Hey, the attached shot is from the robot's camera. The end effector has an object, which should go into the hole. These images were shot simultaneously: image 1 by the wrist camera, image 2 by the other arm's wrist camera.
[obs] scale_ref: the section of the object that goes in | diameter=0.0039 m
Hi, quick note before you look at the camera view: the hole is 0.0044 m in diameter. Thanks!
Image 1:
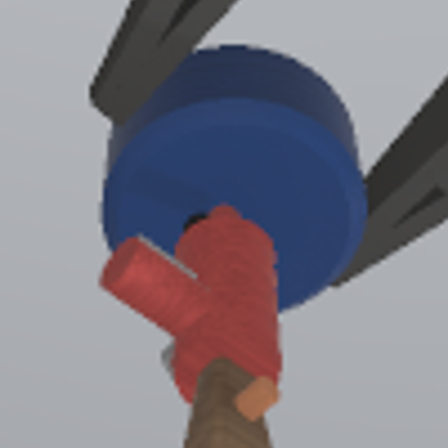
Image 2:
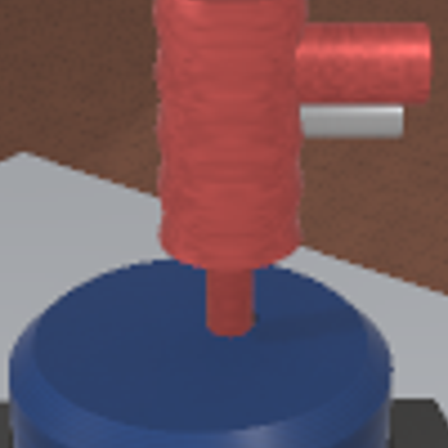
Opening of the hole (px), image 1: [201, 227]
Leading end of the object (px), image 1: [223, 217]
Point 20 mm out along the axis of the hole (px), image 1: [201, 327]
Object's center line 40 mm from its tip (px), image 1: [228, 442]
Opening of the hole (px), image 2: [233, 318]
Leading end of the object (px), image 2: [229, 325]
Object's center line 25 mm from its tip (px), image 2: [230, 45]
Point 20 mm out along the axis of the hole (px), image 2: [234, 105]
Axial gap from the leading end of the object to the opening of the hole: 1.4 mm
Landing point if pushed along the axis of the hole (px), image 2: [229, 339]
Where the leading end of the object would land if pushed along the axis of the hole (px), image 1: [223, 211]

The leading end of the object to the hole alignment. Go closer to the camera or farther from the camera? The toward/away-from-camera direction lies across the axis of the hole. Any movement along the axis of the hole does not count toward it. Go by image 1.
Farther

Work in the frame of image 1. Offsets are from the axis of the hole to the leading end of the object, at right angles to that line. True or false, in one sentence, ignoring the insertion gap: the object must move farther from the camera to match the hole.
True, it must move farther from the camera.

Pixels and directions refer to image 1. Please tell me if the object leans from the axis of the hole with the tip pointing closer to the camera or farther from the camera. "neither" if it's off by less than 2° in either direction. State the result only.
neither

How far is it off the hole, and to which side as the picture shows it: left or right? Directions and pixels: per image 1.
2.7 mm to the right

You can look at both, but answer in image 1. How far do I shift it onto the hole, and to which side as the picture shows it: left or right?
2.7 mm to the left

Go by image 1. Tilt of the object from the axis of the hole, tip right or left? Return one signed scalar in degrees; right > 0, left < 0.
0

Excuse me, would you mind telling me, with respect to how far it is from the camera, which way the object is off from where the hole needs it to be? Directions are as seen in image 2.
Too near the camera

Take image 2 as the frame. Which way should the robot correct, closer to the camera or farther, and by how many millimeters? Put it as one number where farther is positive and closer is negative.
+3.6 mm
